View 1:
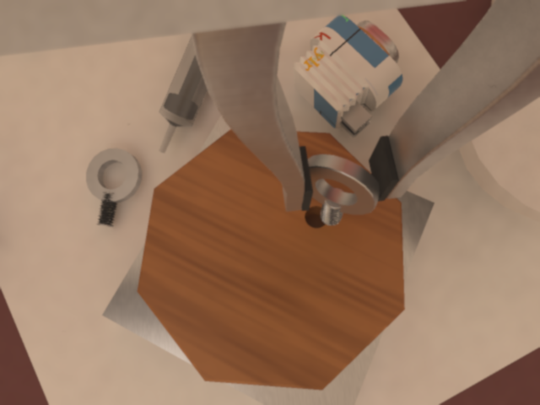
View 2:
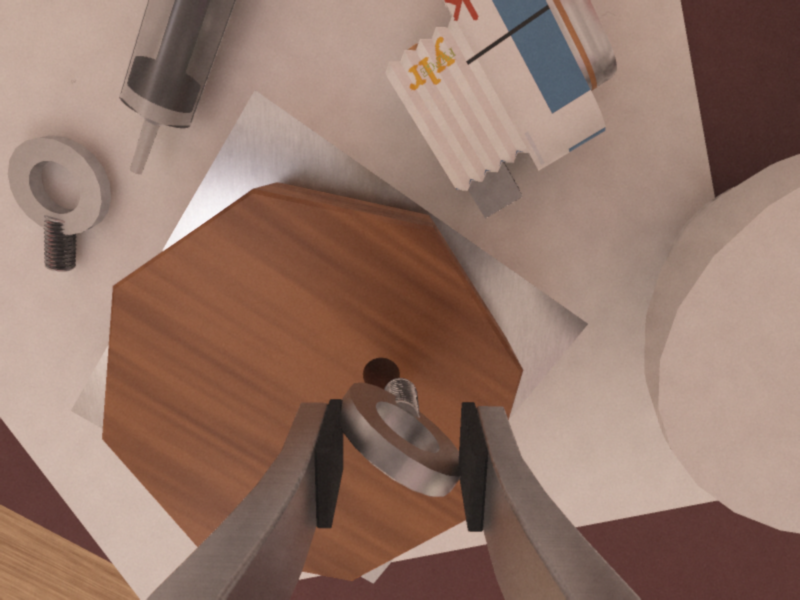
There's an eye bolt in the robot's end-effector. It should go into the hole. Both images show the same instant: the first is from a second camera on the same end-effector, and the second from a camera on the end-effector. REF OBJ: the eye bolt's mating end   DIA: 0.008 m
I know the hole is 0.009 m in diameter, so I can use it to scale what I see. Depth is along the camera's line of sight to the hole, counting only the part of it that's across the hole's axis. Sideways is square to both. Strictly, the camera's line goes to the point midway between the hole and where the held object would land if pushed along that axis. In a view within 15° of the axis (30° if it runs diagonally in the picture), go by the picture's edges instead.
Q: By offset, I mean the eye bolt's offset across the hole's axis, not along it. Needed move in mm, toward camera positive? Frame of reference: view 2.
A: 2 mm
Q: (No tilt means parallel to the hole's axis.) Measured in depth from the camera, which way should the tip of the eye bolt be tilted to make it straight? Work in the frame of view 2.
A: Toward the camera
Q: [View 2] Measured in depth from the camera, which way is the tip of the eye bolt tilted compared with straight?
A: Away from the camera
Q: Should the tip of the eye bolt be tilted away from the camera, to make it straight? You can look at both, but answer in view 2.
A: No
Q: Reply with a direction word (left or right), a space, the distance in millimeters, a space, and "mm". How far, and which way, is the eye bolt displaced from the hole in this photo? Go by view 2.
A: right 5 mm
